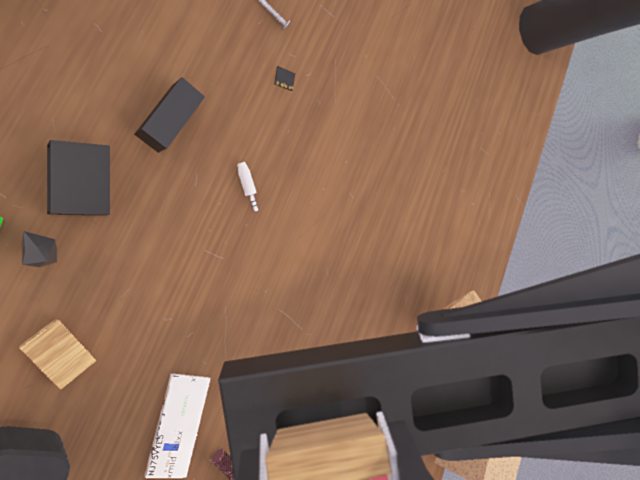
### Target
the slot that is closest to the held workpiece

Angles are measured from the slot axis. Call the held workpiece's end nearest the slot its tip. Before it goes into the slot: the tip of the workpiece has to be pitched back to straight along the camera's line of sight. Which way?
Toward the lens
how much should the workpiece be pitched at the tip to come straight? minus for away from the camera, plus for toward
+19.0°
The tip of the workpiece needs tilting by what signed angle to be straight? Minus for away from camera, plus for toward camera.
+19.0°
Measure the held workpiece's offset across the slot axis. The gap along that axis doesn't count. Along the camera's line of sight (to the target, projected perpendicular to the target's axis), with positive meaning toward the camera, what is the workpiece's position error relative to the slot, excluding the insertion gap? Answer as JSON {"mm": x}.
{"mm": 1.2}
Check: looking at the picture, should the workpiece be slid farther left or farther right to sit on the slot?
Farther right
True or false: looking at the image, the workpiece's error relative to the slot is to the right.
False
